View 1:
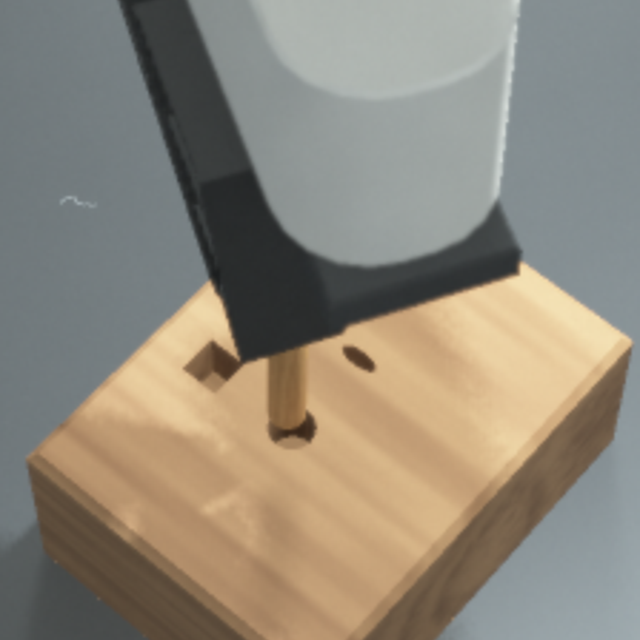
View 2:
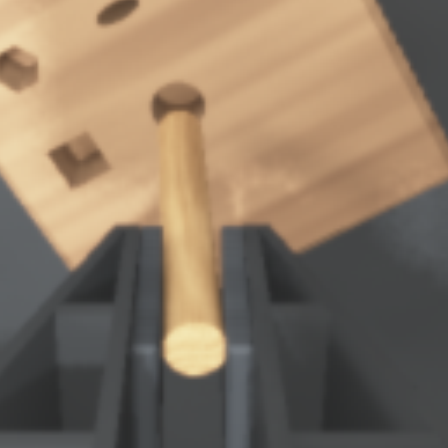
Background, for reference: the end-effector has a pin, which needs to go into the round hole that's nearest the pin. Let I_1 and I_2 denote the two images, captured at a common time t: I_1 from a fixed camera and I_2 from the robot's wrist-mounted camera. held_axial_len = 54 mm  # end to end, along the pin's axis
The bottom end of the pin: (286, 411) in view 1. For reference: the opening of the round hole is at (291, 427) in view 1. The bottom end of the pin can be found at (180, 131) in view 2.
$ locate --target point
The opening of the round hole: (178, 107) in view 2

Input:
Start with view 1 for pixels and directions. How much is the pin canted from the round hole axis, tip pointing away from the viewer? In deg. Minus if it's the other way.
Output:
+2
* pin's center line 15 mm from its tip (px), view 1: (287, 368)
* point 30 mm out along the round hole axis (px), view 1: (290, 335)
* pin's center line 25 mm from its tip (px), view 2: (185, 212)
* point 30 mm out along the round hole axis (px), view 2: (175, 200)
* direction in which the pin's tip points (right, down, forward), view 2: [-0.04, -0.48, 0.88]
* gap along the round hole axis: 6.6 mm
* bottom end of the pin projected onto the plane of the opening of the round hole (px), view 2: (180, 113)
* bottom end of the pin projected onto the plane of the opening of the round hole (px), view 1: (287, 430)
